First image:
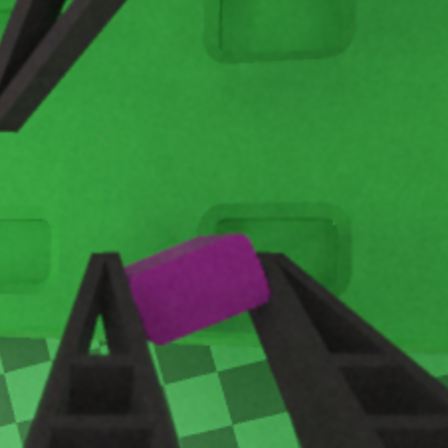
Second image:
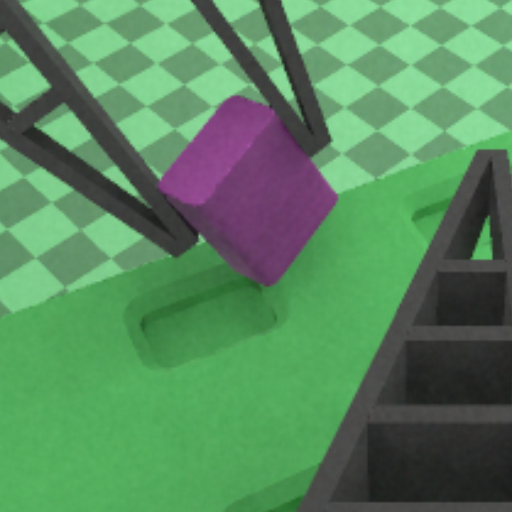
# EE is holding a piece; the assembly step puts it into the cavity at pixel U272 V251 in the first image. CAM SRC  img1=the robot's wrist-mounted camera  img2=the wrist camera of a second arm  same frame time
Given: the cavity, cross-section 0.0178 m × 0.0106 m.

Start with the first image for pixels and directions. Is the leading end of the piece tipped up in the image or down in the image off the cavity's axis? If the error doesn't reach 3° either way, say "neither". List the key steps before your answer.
Leading end at (166, 284)
20 mm back along its center line: (199, 289)
If it were straight, that would be at (138, 270)
The difference has a component of 20.3 px down in the image
At about 7.62 px/mm, that's 20.3 / 7.62 = 2.7 mm
Its top leans asin(2.7 / 20) = 8° that way, so its leading end points up in the image
Answer: Up
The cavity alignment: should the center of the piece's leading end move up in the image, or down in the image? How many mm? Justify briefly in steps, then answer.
Leading end at (166, 284), cavity at (272, 251)
Gap along the axis ≈ 3.7 mm
Pushed straight in, it lands at (171, 287)
Its miss has a component of 31.5 px down in the image
Scale that way ≈ 6.65 px/mm
Offset = 31.5 / 6.65 = 4.7 mm
Answer: 4.7 mm up
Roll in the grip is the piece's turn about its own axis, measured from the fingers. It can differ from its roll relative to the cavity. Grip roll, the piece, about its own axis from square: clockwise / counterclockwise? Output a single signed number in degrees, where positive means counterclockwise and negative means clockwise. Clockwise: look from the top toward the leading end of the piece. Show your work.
Across its leading end, its midline runs from (153, 254) to (179, 315)
Square in the fingers, that would run from (166, 251) to (166, 318)
So it's rolled about 23° counterclockwise
Answer: 23
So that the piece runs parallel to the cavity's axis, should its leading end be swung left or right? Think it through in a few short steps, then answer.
Leading end at (166, 284)
20 mm back along its center line: (199, 289)
If it were straight, that would be at (138, 270)
The difference has a component of 58.4 px right
At about 7.74 px/mm, that's 58.4 / 7.74 = 7.5 mm
Its top leans asin(7.5 / 20) = 22° that way, so its leading end points left
Answer: Right
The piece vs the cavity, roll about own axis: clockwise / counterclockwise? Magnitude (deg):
24° counterclockwise
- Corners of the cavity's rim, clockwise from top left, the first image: (211, 216), (337, 215), (336, 288), (209, 285)
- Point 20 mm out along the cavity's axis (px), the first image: (257, 231)
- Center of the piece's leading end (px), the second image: (285, 232)
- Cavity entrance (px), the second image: (207, 312)
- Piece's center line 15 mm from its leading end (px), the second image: (234, 171)
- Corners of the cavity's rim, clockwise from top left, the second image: (133, 308), (252, 263), (280, 315), (158, 364)
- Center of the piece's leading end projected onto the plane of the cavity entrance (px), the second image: (287, 248)
